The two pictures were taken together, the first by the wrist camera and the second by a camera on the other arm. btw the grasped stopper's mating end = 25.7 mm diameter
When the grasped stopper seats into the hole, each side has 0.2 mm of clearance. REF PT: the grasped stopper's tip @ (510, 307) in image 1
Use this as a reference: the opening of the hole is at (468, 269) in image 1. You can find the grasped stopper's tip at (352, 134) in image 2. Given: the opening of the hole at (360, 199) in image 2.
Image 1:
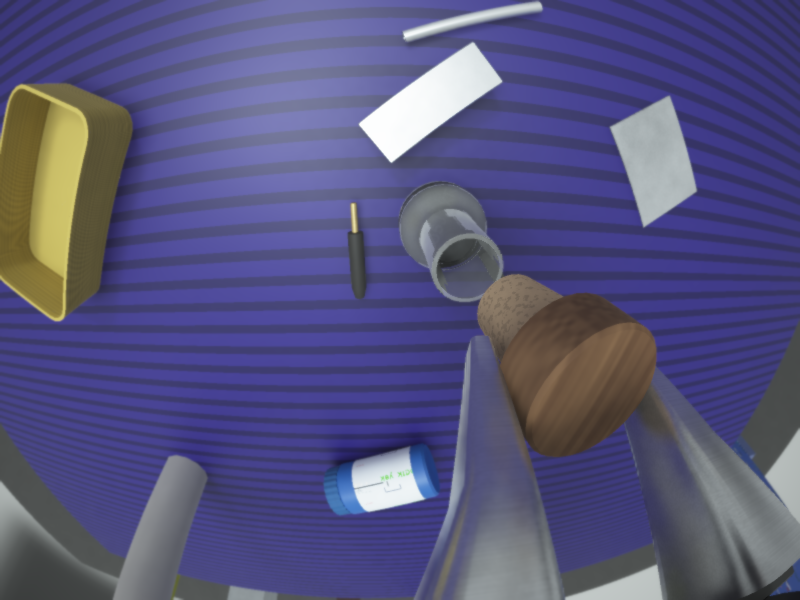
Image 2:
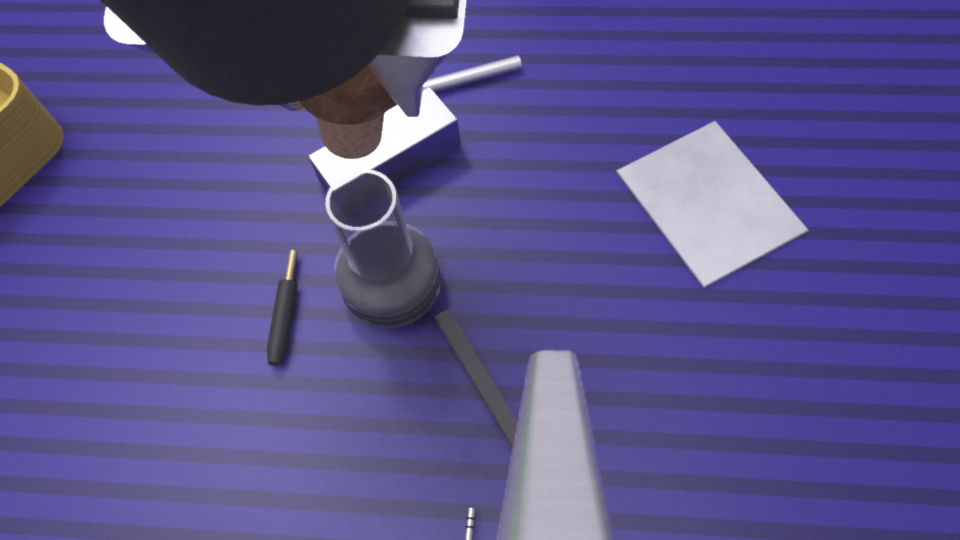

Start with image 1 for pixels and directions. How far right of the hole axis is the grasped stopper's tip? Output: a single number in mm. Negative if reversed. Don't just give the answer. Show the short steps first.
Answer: Tip at (510, 307), hole at (468, 269)
Gap along the axis ≈ 39.9 mm
Pushed straight in, it lands at (478, 261)
Its miss has a component of 9.7 px right
Scale that way ≈ 2.41 px/mm
Offset = 9.7 / 2.41 = 4.0 mm
=> +4.0

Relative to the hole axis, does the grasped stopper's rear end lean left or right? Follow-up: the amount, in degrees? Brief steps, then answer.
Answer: Tip at (510, 307)
30 mm back along its center line: (564, 361)
If it were straight, that would be at (547, 366)
The difference has a component of 16.6 px right
At about 3.65 px/mm, that's 16.6 / 3.65 = 4.5 mm
Its rear end leans asin(4.5 / 30) = 9° that way, so its tip points left
=> 9 degrees right

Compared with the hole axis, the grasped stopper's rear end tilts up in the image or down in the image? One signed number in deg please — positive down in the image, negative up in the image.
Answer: -1

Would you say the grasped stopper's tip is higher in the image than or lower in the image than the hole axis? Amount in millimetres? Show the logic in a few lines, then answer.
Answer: Tip at (510, 307), hole at (468, 269)
Gap along the axis ≈ 39.9 mm
Pushed straight in, it lands at (478, 261)
Its miss has a component of 7.7 px up in the image
Scale that way ≈ 2.33 px/mm
Offset = 7.7 / 2.33 = 3.3 mm
=> 3.3 mm higher
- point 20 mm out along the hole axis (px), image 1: (480, 290)
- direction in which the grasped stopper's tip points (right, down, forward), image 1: [-0.20, -0.42, 0.89]
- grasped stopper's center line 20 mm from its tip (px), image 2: (349, 99)
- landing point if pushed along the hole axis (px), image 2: (371, 192)
